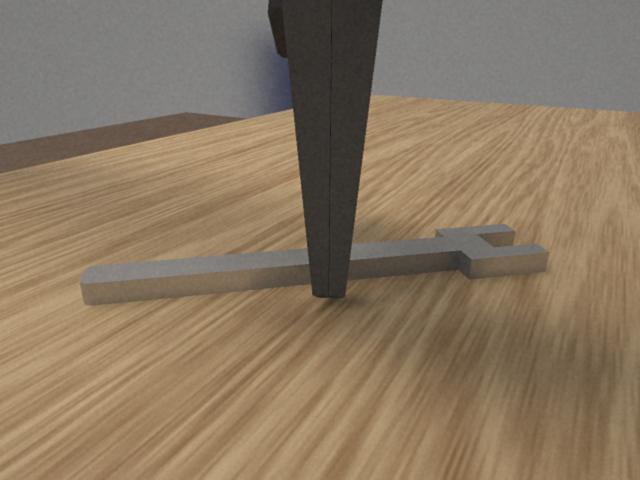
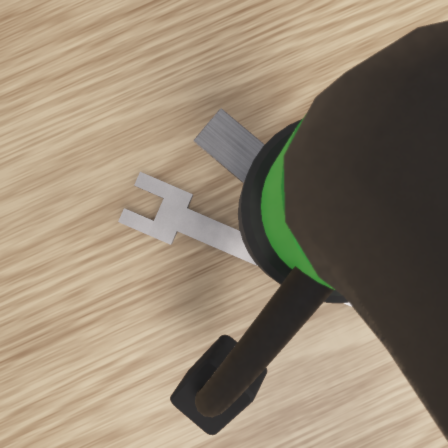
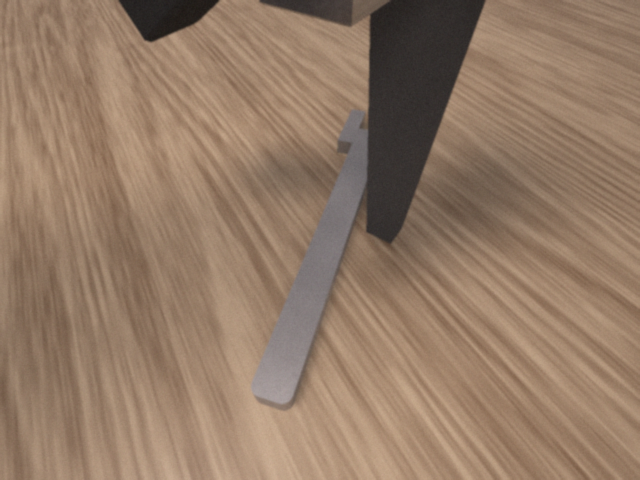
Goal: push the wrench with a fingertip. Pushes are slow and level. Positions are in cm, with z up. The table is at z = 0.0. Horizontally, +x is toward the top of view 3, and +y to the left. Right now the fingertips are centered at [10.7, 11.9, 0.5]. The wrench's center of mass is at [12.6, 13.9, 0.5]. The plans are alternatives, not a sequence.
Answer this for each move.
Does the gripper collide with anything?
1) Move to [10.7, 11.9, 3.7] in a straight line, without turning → No
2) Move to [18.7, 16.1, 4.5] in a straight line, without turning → No
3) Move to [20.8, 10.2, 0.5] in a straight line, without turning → Yes
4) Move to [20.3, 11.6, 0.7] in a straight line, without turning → Yes
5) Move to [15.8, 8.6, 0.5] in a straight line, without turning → No
